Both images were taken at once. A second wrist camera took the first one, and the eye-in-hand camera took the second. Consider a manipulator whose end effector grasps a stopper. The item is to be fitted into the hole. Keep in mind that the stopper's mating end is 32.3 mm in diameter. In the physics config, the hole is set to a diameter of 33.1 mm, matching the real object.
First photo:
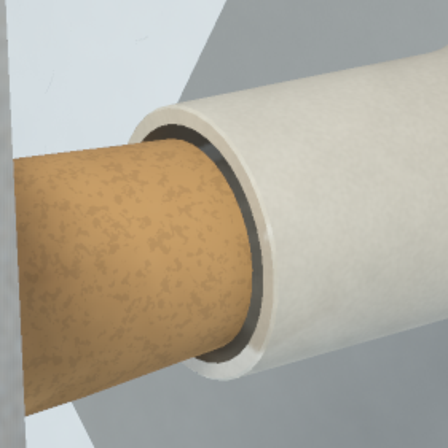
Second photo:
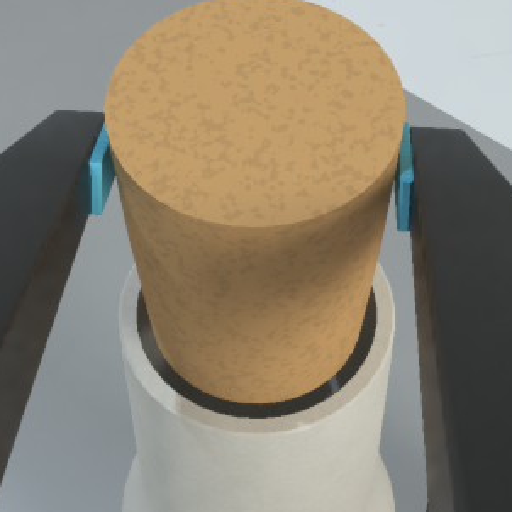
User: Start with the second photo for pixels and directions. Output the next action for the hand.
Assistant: It's lined up and straight, so guide it straight in.

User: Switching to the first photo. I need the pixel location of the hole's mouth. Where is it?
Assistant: (188, 244)

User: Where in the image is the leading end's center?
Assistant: (187, 244)

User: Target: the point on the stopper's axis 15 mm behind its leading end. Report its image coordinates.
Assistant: (90, 268)

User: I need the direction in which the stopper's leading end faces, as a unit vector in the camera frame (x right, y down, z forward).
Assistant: [0.92, -0.21, 0.34]

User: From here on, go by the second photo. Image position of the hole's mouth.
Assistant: (256, 309)

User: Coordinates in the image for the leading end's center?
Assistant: (256, 308)

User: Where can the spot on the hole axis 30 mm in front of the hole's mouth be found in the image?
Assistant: (255, 179)

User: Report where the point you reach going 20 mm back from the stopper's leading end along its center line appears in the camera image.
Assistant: (255, 225)

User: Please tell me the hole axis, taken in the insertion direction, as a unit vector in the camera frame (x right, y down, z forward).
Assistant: [0.03, 0.62, 0.78]

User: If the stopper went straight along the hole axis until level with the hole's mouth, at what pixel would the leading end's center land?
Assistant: (256, 309)

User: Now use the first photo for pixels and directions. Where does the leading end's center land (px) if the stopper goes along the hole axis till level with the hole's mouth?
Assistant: (188, 244)

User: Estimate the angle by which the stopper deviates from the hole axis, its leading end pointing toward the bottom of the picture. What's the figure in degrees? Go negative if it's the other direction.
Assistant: 0.0
